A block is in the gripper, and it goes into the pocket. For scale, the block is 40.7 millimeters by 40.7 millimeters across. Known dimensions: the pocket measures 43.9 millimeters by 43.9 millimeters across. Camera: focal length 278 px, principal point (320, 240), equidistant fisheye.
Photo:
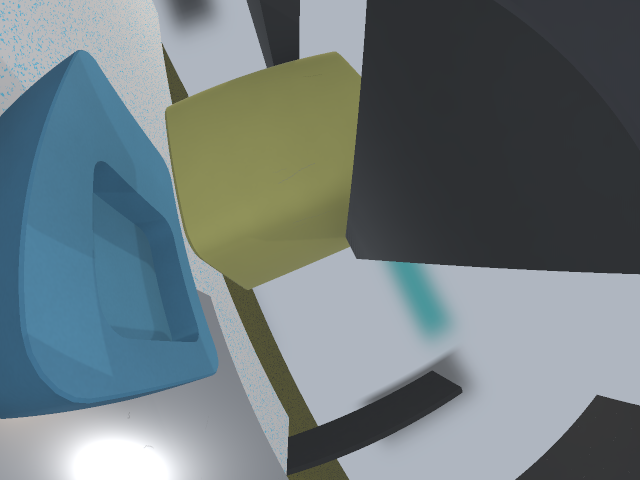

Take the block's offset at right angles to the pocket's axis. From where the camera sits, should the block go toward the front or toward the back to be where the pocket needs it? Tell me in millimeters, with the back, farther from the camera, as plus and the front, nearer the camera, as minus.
-1.7 mm
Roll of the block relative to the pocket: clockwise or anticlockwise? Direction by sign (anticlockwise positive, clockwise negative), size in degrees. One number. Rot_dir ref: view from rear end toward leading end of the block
1
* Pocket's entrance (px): (147, 259)
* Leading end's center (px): (204, 205)
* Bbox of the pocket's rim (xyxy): [95, 151, 203, 342]
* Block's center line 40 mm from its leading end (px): (348, 150)
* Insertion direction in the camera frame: [-0.91, 0.38, -0.14]
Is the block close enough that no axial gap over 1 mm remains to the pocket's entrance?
No
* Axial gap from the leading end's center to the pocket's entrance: 20.2 mm
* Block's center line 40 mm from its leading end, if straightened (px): (348, 150)
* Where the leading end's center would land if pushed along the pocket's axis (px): (140, 236)
